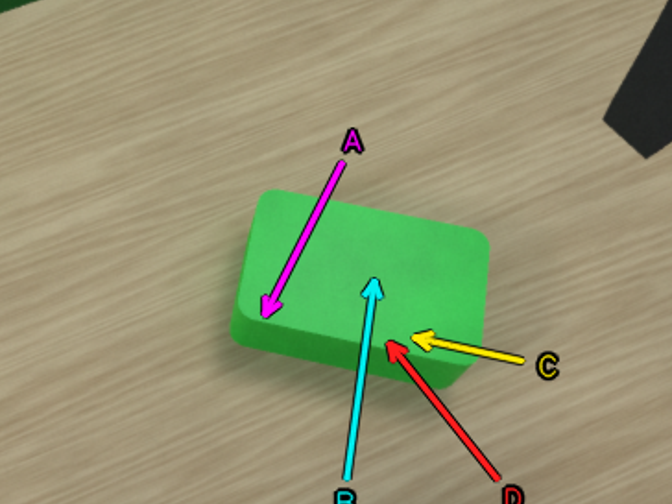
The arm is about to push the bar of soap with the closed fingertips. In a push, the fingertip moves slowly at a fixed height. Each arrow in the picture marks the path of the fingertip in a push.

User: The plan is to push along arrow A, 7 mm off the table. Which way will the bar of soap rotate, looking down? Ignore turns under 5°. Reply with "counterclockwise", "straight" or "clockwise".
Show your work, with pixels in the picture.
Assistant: The push goes from (342, 163) to (265, 314).
In the picture, it goes mostly down.
The center of mass is at (356, 288). Projected to the push's height, it's at (352, 294).
The push's line passes left of the center of mass.
Pushing down, left of the center of mass, turns it counterclockwise.
Answer: counterclockwise
